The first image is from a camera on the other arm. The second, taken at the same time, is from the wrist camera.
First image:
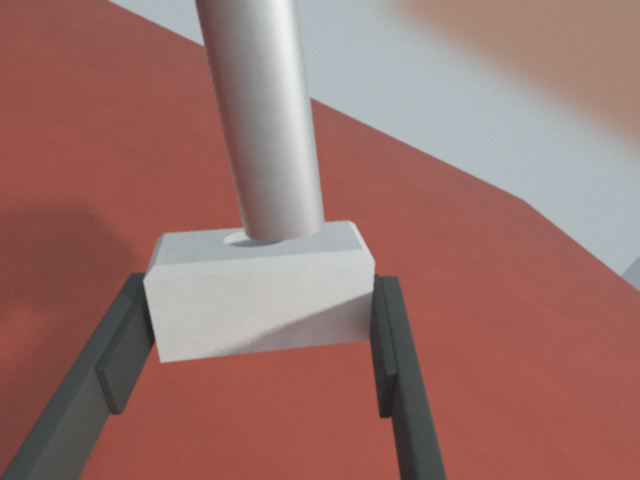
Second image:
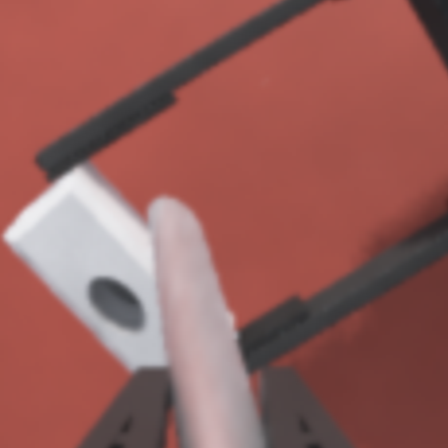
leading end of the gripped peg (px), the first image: (284,228)
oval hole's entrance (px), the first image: (255,238)
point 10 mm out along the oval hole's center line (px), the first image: (253,201)
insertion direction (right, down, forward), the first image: [0.00, 0.89, 0.46]
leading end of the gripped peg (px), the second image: (176,232)
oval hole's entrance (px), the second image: (117,306)
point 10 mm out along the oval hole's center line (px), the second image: (113,320)
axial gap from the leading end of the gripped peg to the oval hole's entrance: 13 mm
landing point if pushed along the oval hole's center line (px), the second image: (178,218)
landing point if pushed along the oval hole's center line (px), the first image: (286,285)

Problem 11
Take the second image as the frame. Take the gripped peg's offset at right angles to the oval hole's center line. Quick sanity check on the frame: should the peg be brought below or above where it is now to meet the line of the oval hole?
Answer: Below

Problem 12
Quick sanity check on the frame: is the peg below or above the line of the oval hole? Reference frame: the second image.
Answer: Above

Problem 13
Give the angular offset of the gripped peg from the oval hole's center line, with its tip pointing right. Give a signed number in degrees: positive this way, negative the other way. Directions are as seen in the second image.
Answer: -4.8

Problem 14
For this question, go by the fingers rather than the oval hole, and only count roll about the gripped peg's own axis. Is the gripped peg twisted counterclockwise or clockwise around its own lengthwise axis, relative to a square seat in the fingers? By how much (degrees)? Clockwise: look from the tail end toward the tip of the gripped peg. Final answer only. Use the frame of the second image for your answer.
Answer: counterclockwise, 30.5°

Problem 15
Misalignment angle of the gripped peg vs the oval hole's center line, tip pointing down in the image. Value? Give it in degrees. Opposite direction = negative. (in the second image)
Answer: -4.3

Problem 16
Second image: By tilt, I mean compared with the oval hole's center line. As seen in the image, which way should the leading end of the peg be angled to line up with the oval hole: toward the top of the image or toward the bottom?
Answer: bottom

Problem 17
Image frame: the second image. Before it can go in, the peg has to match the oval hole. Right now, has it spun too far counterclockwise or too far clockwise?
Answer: clockwise

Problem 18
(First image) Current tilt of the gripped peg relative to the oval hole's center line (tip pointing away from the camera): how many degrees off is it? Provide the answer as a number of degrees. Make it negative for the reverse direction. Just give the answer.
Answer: 1.0

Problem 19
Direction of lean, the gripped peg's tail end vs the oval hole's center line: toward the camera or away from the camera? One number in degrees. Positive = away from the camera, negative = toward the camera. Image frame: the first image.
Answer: -1.0
